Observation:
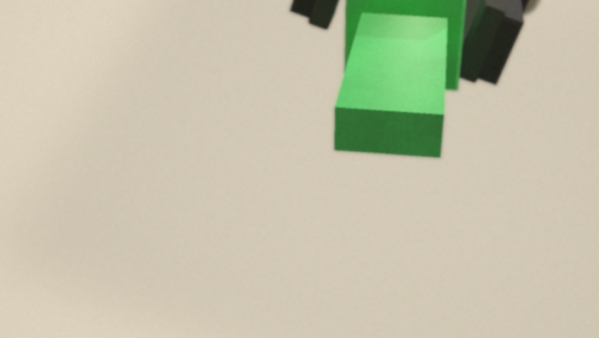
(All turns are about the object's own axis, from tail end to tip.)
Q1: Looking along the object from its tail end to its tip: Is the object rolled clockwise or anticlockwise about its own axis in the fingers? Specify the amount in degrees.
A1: 17° clockwise
